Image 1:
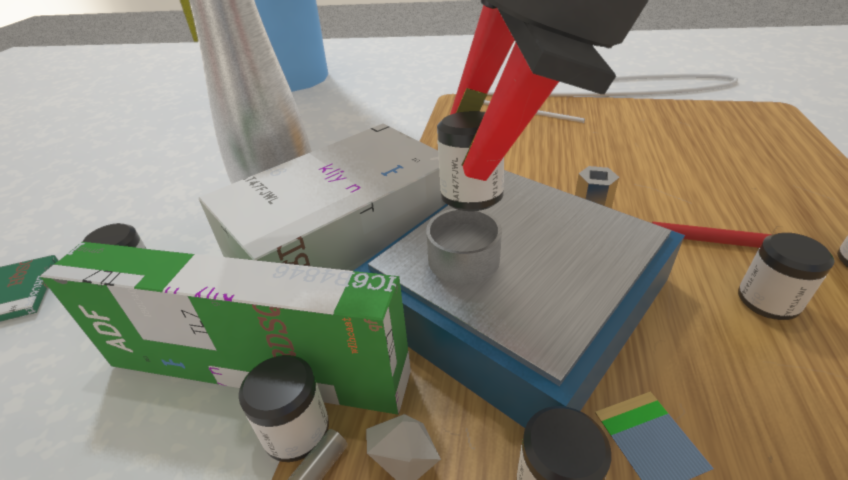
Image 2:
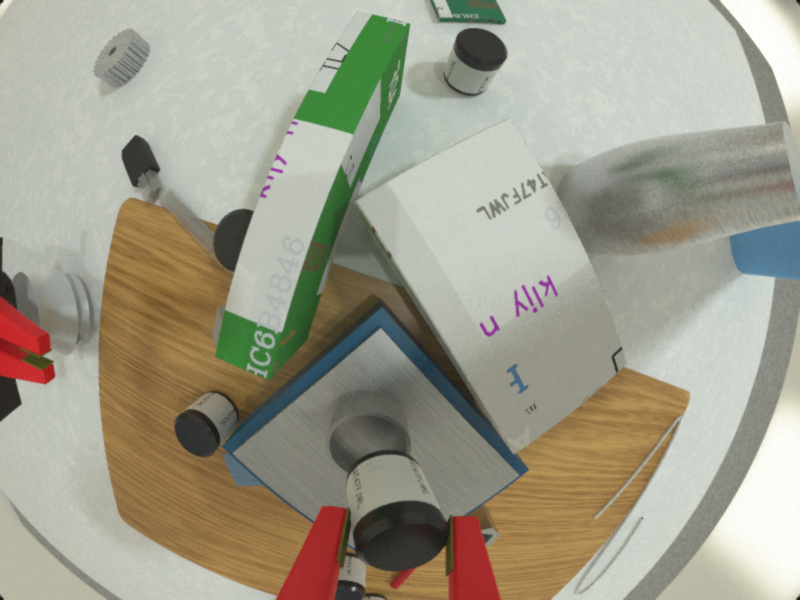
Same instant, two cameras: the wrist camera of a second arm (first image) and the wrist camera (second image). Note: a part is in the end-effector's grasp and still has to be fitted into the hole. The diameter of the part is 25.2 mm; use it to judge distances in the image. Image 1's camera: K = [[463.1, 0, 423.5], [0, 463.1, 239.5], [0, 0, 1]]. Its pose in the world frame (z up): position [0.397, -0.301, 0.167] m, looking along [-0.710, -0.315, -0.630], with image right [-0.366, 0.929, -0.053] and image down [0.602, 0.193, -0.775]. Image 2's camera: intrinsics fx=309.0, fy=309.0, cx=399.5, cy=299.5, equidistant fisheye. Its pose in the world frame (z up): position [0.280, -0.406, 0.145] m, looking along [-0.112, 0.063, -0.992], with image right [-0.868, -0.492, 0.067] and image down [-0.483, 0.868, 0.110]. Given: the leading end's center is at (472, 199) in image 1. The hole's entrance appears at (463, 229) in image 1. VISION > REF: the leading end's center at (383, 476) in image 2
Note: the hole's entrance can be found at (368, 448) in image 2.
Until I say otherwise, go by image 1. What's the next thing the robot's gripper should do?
Tilt the part's back end 8° to the near side, pivoting on its leading end. Shift the part 3 mm left and 6 mm to the near side. Then push it straight in.
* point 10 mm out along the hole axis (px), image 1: (463, 209)
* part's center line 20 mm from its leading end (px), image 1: (471, 152)
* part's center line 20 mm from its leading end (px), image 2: (395, 516)
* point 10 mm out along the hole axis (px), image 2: (367, 464)
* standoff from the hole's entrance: 11 mm
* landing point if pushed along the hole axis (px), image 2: (382, 458)
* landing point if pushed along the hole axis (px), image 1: (471, 220)
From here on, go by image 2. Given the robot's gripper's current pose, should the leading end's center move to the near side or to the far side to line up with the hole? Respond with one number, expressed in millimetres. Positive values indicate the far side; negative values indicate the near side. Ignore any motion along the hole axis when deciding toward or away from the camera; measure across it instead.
-4
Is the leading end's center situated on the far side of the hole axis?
yes
